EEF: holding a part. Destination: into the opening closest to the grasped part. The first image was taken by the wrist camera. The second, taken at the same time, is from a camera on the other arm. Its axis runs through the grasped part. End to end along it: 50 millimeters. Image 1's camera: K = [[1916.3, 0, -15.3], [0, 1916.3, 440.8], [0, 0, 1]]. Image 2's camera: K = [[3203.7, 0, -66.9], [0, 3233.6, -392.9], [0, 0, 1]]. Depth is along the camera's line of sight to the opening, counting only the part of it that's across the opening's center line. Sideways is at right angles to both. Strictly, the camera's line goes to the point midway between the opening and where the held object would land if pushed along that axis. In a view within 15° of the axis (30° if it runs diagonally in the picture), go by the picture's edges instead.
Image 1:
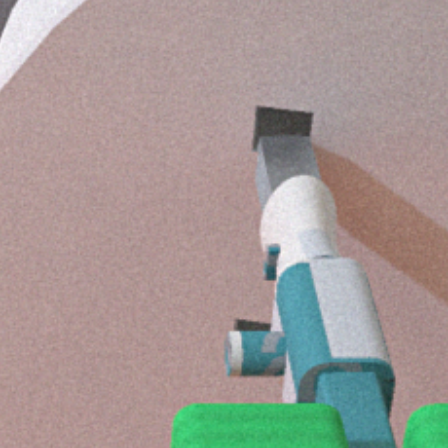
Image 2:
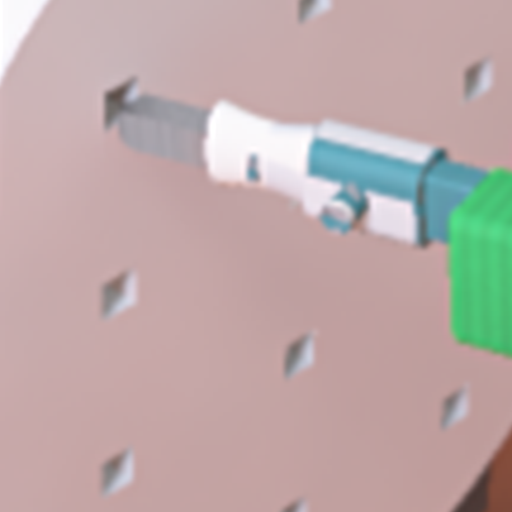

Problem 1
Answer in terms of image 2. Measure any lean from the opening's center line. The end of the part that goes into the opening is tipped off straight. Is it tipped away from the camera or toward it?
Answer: toward
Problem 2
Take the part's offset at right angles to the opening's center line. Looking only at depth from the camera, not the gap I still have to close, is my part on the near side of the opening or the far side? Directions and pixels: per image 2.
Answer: It's on the far side.
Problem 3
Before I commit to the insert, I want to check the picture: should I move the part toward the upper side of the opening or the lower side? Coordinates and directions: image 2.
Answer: Move it toward the upper side in the picture.
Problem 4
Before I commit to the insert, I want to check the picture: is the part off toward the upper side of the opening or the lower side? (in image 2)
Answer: It's off toward the lower side in the picture.
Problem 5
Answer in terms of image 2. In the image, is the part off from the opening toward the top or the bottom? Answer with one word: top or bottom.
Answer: bottom
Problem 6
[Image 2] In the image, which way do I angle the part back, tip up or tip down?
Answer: Tip up
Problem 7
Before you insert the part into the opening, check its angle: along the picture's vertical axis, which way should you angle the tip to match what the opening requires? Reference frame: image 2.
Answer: Up
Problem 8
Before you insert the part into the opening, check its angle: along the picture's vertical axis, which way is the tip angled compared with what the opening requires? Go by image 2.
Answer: Down
